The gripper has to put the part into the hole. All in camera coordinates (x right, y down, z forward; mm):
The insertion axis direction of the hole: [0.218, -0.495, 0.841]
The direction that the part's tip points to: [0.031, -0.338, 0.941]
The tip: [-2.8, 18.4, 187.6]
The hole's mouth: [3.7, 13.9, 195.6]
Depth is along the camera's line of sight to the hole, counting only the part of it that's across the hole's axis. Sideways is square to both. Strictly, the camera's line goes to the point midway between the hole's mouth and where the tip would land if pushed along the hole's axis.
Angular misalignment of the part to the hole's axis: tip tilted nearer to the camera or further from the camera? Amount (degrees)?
13 degrees further
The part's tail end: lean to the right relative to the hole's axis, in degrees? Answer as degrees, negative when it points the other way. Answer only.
7
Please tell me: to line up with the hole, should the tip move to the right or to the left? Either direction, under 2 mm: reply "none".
right
